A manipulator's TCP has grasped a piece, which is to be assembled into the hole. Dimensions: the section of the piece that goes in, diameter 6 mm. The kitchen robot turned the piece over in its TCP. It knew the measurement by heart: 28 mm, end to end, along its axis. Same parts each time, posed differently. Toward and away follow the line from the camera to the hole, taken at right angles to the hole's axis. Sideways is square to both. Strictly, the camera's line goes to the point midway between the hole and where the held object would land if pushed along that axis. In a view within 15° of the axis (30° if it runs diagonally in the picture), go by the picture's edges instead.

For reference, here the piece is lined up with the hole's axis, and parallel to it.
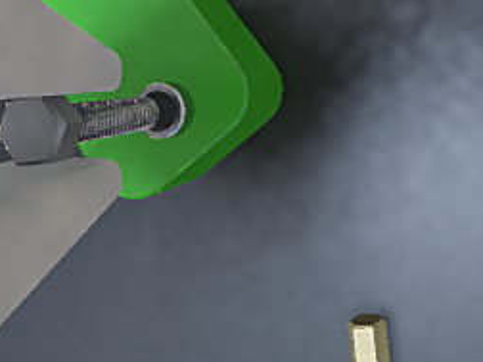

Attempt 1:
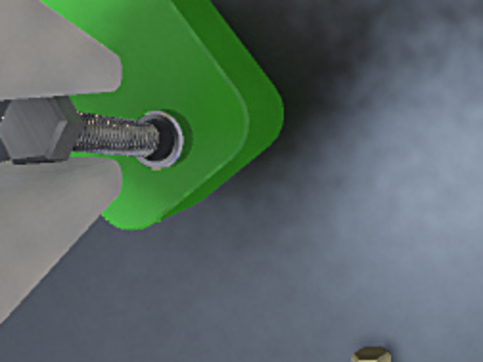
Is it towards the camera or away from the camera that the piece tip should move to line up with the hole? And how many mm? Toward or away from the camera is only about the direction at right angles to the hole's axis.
1 mm towards
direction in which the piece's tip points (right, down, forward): [0.22, 0.18, 0.96]

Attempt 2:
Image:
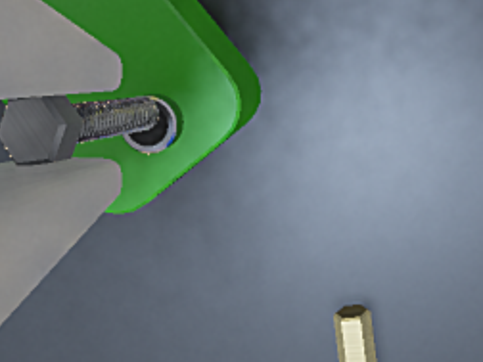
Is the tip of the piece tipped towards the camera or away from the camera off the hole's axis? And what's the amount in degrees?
8° towards
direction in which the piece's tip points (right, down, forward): [0.21, 0.00, 0.98]

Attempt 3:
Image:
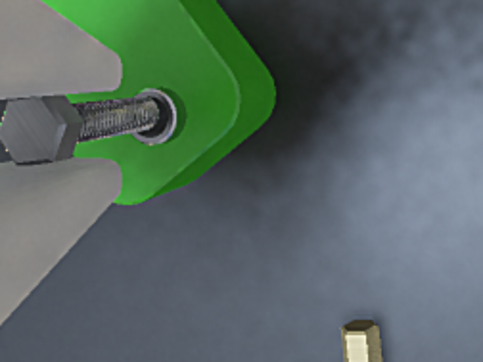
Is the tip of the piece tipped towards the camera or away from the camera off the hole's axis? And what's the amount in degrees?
0°
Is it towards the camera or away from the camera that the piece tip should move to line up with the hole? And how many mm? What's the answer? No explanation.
1 mm away
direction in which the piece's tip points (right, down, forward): [0.21, 0.00, 0.98]

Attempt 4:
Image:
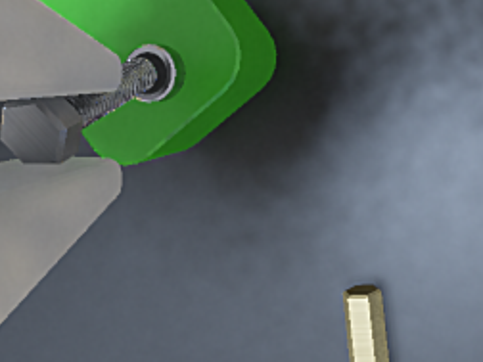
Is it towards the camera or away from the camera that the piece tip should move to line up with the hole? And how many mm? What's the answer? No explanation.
0 mm
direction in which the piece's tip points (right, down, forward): [0.20, -0.28, 0.94]

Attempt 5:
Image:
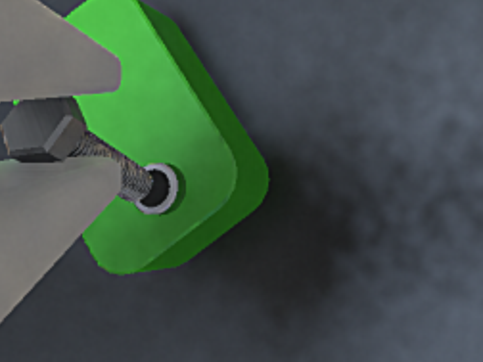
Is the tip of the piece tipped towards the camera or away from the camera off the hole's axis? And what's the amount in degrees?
1° towards
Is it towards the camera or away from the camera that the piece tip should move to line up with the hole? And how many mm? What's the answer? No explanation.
7 mm away
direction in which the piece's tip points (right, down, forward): [0.19, 0.48, 0.86]

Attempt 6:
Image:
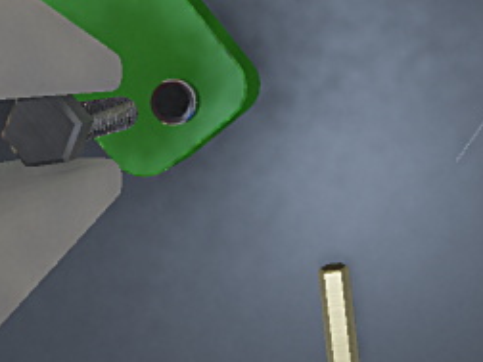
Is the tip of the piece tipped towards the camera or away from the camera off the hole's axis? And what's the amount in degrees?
0°
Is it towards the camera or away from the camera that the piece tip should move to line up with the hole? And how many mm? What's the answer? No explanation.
0 mm
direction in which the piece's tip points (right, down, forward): [0.01, 0.00, 1.00]

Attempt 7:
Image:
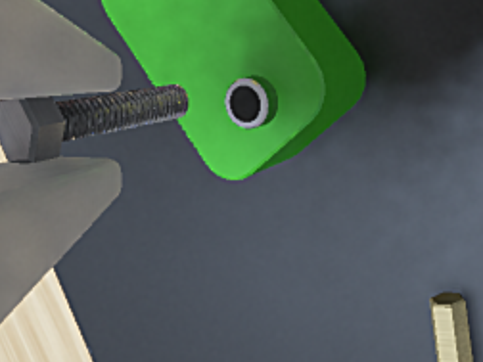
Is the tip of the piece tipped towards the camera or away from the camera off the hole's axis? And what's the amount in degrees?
8° towards
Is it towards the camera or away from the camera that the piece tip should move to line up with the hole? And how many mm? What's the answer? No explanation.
1 mm away
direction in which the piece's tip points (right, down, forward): [0.55, -0.09, 0.83]
